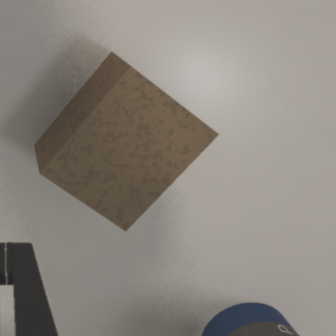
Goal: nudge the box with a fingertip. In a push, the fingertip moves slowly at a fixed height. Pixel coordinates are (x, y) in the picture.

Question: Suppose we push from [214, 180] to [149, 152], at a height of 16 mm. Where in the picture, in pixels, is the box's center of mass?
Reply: [118, 140]

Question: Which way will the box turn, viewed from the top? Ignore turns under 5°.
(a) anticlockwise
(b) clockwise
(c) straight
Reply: c
